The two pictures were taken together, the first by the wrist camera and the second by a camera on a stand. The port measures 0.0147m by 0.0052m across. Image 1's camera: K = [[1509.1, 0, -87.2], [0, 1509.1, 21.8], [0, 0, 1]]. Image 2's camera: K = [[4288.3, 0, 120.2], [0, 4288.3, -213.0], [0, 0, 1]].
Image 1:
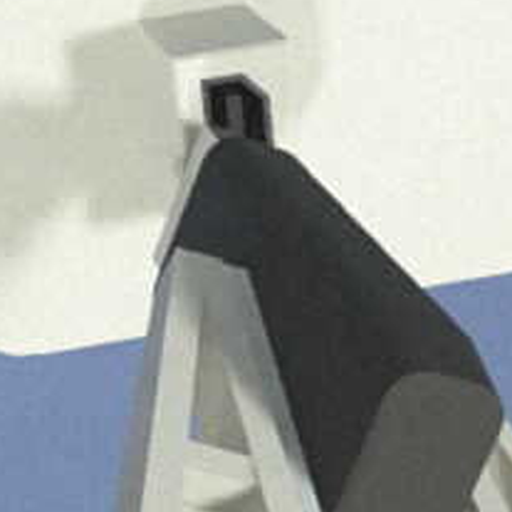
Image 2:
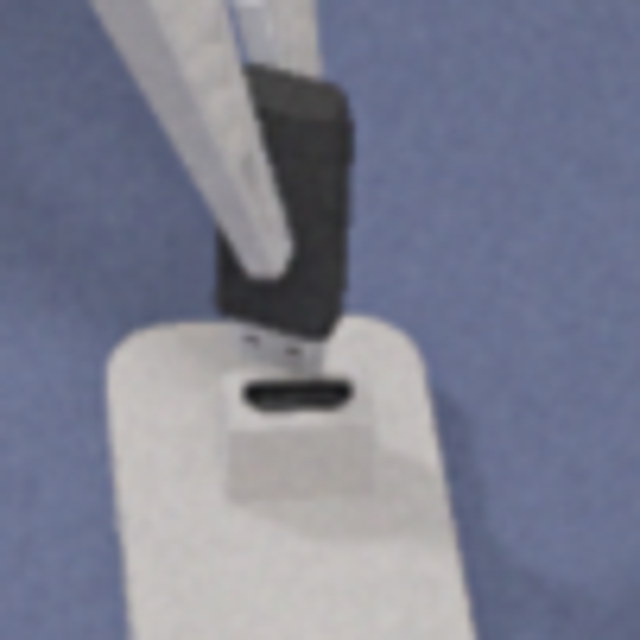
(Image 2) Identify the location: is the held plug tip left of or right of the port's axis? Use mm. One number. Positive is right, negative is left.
-3.2
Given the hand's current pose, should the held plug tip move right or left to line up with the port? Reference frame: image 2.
right
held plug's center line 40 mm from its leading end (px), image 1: (352, 408)
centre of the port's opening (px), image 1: (241, 153)
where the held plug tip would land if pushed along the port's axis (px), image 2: (277, 370)
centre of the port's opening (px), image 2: (298, 396)
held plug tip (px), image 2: (277, 356)
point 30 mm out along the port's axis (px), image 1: (356, 281)
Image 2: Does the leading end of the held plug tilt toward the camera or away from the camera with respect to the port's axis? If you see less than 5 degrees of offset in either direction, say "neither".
neither
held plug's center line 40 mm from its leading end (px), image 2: (285, 146)
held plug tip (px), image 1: (198, 196)
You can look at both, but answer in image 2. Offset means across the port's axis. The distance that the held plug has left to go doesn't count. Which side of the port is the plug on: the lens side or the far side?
the far side
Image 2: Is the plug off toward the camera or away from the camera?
away from the camera
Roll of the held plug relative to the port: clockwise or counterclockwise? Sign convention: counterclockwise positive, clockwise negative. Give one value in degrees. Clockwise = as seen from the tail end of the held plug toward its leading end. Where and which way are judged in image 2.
-27
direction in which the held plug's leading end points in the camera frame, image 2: [0.00, 0.79, 0.61]
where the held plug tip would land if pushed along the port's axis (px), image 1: (191, 186)
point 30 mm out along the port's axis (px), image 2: (306, 241)
